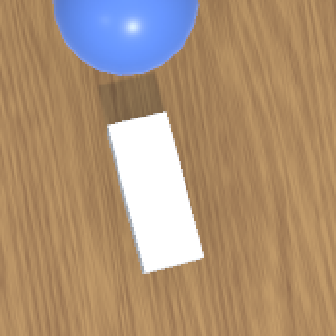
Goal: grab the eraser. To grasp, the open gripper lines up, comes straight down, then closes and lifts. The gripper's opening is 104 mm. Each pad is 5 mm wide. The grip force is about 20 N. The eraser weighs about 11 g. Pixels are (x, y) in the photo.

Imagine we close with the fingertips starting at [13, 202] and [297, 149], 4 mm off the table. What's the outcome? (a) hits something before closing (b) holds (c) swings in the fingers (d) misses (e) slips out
b
